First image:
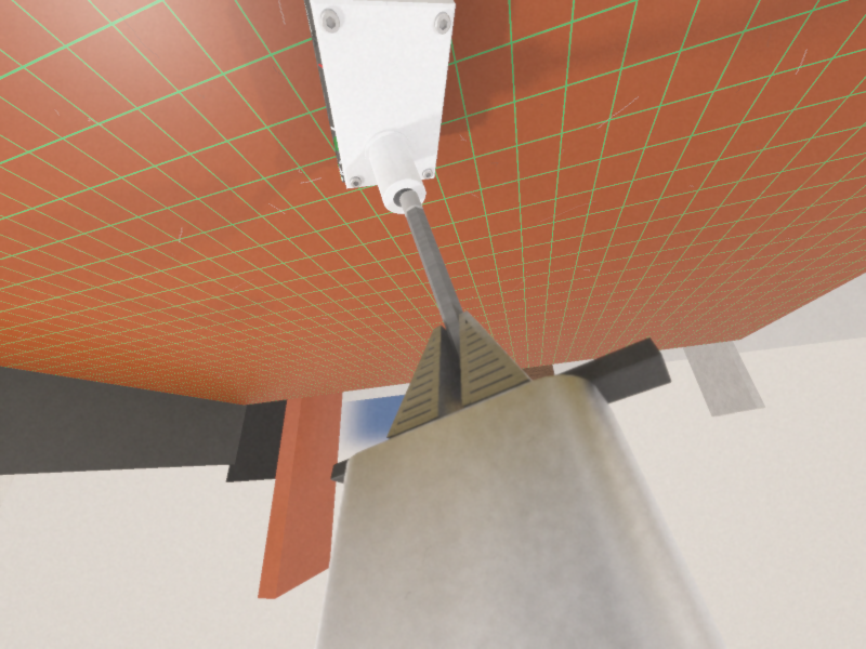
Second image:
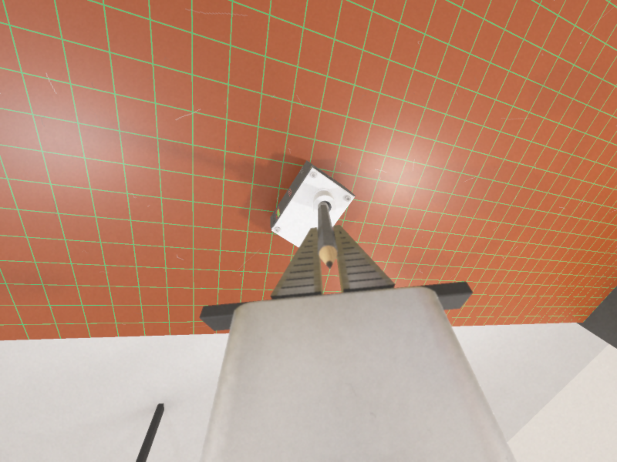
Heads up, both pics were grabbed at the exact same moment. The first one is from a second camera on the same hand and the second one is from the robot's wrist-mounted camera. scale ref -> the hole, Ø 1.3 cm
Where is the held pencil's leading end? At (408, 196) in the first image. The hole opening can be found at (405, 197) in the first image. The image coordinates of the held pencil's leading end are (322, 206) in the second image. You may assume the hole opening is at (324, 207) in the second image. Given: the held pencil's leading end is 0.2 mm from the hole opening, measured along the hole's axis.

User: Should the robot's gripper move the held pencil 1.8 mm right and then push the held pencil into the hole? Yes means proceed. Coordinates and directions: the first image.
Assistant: No. That move goes the wrong way. Shift the held pencil 1.8 mm left. Then slide it straight in.
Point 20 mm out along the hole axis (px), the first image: (415, 226)
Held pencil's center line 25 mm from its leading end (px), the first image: (422, 233)
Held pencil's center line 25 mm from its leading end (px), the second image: (323, 213)
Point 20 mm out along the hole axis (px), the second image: (325, 212)
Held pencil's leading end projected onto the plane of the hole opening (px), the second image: (322, 206)
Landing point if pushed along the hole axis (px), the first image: (408, 196)
